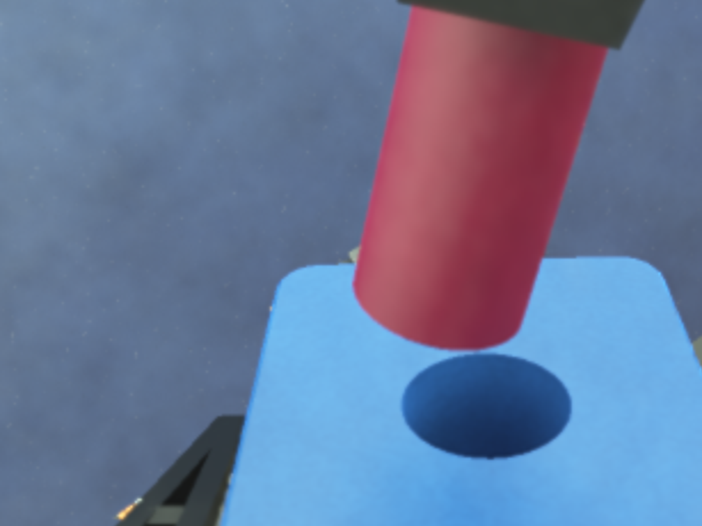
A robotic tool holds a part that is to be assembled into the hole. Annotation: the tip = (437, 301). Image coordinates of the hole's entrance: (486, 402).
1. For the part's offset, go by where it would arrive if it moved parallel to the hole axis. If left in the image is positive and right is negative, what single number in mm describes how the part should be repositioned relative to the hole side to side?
-4.0 mm

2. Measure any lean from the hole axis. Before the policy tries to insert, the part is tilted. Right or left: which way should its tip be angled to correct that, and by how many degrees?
Right, 14 degrees

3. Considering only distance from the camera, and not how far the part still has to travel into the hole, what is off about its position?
It is too close to the camera

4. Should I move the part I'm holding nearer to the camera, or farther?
I should move it farther.
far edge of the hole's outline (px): (483, 353)
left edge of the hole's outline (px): (401, 402)
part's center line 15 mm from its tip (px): (480, 137)
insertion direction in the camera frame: [0.04, 0.89, 0.45]
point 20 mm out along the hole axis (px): (485, 198)
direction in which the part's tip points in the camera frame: [-0.20, 0.87, 0.45]

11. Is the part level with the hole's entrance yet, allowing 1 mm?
no
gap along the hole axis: 0.0114 m
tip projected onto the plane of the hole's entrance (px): (440, 413)
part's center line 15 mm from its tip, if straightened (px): (432, 132)
